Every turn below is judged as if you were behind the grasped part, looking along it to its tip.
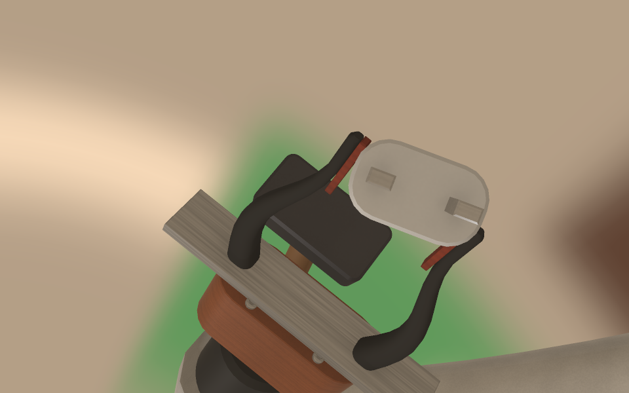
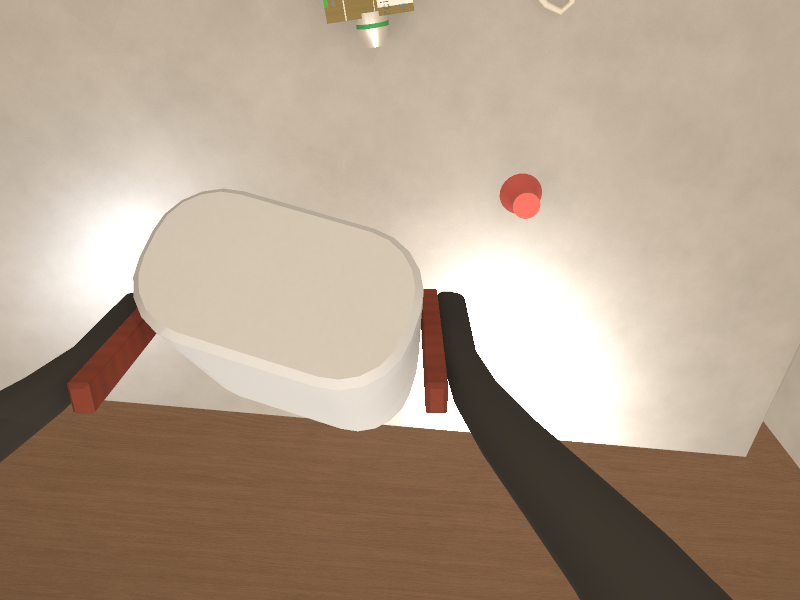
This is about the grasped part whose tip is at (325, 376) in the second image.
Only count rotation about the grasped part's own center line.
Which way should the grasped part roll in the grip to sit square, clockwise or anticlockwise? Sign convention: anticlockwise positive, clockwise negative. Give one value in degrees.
18

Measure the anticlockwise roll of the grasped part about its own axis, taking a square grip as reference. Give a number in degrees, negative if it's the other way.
-18
